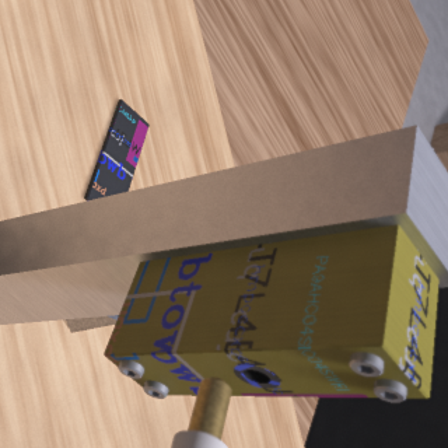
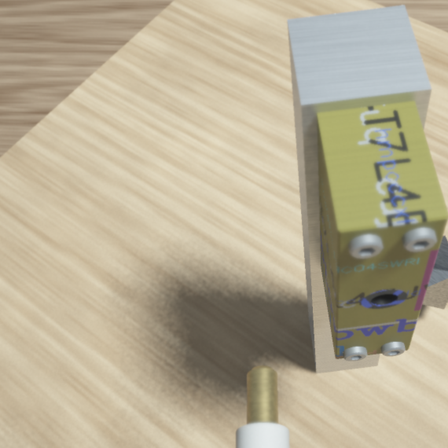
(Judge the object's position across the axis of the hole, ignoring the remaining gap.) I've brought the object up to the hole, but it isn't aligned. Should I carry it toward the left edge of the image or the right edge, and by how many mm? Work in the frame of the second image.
The right edge, 26.1 mm
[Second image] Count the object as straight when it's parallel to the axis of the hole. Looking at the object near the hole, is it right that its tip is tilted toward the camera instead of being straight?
No
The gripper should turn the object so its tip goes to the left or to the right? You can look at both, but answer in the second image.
So the tip goes to the left.
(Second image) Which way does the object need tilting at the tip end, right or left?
Left
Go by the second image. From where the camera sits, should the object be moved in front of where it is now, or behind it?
behind
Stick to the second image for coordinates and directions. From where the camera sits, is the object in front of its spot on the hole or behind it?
in front
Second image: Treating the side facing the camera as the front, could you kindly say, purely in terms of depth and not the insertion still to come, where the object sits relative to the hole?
In front of it
